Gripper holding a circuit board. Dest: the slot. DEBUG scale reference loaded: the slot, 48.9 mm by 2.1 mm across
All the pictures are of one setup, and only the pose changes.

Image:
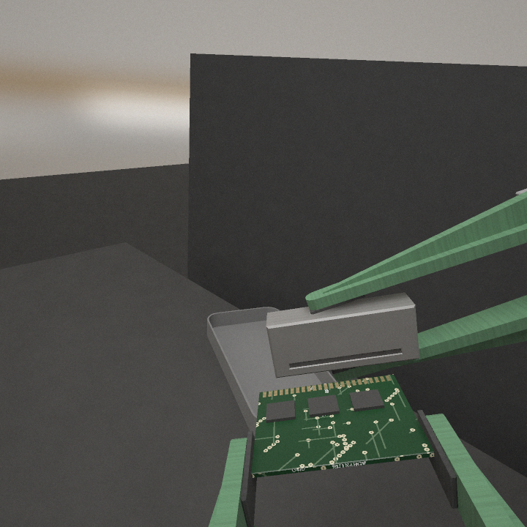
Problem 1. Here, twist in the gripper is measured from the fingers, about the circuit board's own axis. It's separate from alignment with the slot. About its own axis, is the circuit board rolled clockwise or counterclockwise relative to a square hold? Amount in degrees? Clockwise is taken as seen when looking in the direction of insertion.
0 degrees

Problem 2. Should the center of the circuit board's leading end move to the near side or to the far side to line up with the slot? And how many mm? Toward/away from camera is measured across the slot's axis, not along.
Far side, 9.3 mm

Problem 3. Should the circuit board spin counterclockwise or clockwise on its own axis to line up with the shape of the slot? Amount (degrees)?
0 degrees
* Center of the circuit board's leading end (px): (325, 385)
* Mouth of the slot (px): (345, 358)

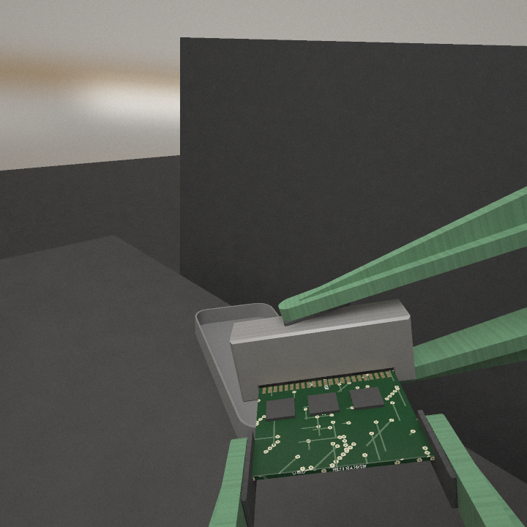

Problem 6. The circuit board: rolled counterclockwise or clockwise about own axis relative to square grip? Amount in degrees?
0 degrees

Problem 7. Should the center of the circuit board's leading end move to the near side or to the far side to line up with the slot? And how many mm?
0.0 mm

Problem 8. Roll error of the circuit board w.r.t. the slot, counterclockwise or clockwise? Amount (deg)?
0 degrees
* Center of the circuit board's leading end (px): (325, 380)
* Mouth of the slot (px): (325, 380)

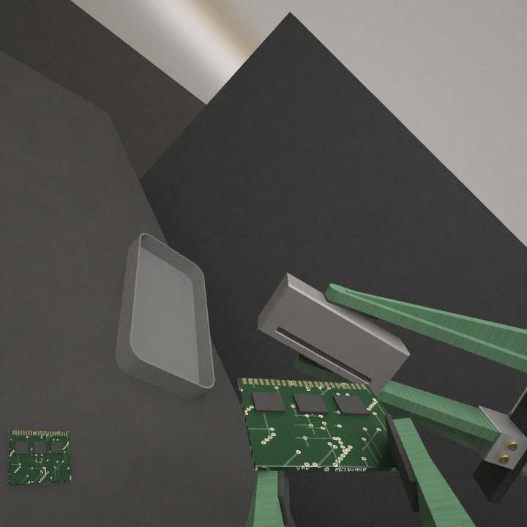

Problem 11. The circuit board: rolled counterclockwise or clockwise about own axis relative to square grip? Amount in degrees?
Clockwise, 19 degrees

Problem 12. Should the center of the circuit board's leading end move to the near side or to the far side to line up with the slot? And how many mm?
Far side, 9.6 mm

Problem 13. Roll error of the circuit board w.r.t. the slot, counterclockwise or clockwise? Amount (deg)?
Counterclockwise, 22 degrees
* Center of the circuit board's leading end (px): (304, 382)
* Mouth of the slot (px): (324, 355)

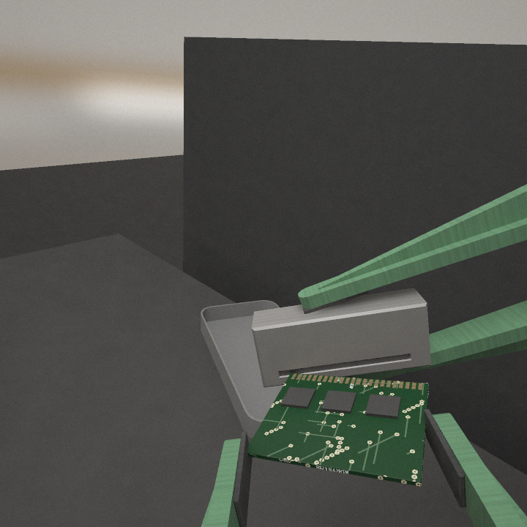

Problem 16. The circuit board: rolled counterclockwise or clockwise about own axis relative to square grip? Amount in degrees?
0 degrees

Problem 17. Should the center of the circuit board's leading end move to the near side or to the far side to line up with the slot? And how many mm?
Near side, 1.0 mm

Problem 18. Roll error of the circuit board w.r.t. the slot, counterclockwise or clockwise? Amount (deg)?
0 degrees
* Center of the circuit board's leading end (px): (355, 379)
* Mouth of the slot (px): (344, 365)

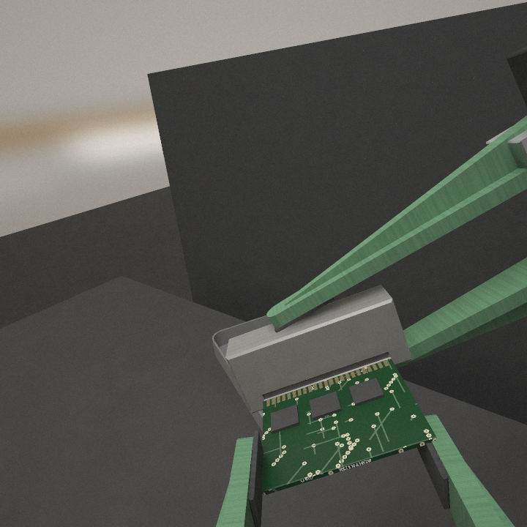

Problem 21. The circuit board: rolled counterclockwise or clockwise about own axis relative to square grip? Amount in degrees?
Counterclockwise, 12 degrees

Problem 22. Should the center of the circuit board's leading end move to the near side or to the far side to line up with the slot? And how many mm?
Far side, 0.1 mm

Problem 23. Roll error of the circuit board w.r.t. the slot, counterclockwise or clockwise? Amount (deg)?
0 degrees
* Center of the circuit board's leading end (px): (326, 381)
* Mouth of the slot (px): (325, 376)

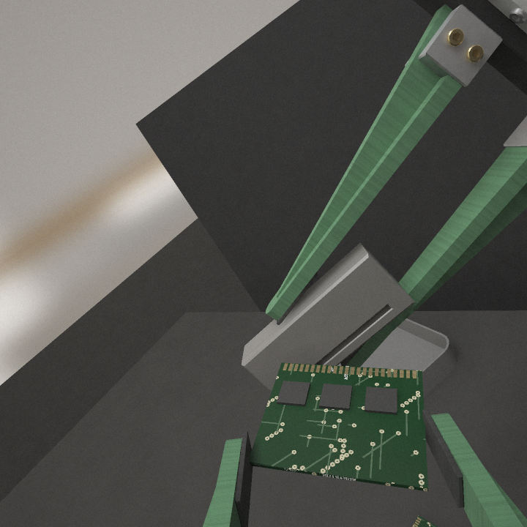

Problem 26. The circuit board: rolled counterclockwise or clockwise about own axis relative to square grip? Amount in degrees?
0 degrees

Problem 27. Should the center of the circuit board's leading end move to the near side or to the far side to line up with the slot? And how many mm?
Near side, 2.3 mm

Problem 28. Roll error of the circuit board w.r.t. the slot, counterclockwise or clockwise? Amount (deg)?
Clockwise, 36 degrees
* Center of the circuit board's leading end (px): (348, 367)
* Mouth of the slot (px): (338, 349)

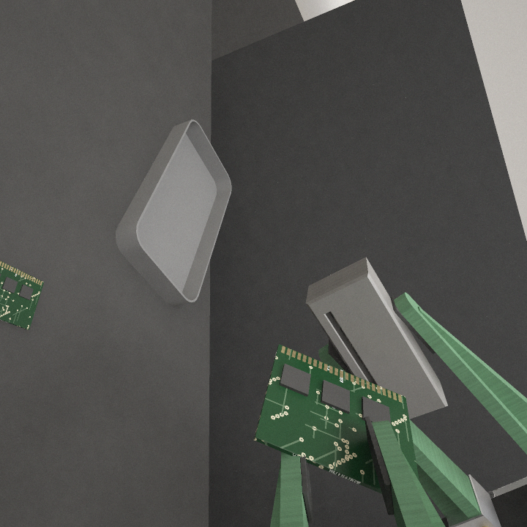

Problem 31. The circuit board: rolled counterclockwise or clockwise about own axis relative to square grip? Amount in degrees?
Clockwise, 30 degrees

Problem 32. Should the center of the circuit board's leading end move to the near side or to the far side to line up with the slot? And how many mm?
Far side, 4.6 mm

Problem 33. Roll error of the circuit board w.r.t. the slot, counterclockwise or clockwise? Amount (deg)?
Counterclockwise, 36 degrees
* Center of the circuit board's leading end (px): (341, 371)
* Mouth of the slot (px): (360, 363)

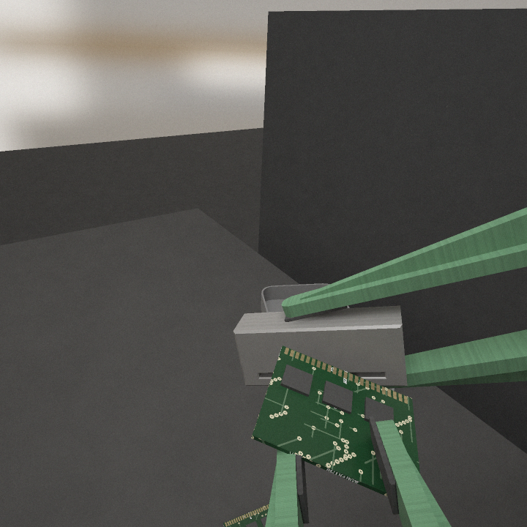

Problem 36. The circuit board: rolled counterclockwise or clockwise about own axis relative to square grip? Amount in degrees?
Clockwise, 28 degrees

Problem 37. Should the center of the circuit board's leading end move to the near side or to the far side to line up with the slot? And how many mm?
Far side, 9.5 mm

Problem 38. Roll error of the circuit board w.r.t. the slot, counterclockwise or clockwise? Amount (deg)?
Clockwise, 29 degrees
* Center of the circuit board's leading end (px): (345, 372)
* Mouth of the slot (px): (319, 375)
